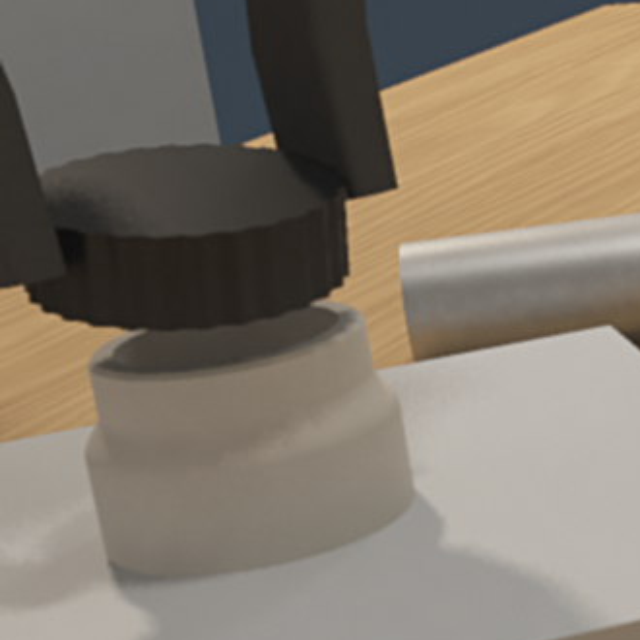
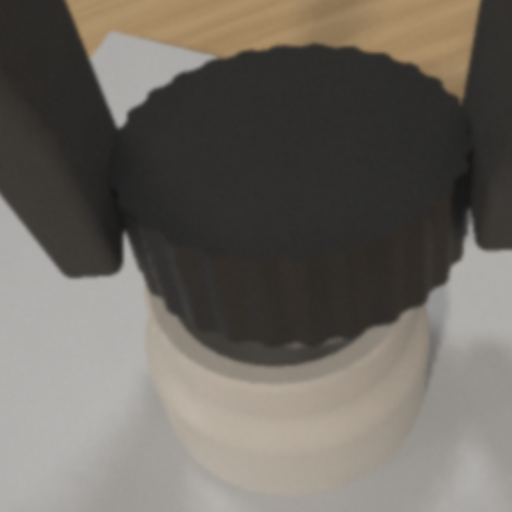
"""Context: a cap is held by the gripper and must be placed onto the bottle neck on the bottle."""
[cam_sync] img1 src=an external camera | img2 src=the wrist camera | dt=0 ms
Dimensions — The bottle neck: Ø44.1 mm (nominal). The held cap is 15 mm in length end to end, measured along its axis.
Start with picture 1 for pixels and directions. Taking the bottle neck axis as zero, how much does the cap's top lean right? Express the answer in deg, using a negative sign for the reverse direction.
6
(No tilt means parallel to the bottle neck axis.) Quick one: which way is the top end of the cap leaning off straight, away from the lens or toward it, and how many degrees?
Toward the lens, 7°
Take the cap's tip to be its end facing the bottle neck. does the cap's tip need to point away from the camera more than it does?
no
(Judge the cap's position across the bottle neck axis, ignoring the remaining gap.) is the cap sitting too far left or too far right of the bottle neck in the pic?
too far left
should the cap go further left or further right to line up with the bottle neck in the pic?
further right
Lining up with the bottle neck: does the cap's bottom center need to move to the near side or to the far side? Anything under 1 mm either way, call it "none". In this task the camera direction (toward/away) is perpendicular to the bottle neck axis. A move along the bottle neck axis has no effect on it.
Far side
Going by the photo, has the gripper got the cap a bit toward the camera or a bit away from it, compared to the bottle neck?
A bit toward the camera, 2 mm.
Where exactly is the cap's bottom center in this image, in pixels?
(190, 276)
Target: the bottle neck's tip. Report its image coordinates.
(226, 334)
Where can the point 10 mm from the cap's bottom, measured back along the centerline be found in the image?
(184, 216)
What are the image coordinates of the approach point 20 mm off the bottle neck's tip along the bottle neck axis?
(203, 214)
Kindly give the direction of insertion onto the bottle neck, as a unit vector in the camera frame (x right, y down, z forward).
[0.11, 0.95, 0.29]
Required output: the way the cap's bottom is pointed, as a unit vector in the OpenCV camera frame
[-0.03, 0.93, 0.38]
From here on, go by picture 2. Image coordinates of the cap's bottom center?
(302, 225)
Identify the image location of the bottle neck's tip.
(280, 272)
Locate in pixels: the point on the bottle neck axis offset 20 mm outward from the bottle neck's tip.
(267, 180)
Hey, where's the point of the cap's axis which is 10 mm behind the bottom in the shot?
(294, 168)
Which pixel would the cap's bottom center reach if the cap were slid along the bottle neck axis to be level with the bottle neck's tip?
(306, 272)
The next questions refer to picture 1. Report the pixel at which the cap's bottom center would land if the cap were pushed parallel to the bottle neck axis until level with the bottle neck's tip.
(202, 341)
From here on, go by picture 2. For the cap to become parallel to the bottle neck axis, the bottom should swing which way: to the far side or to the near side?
Far side
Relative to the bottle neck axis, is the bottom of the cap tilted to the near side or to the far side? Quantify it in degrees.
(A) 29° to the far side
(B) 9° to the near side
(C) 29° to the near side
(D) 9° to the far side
B
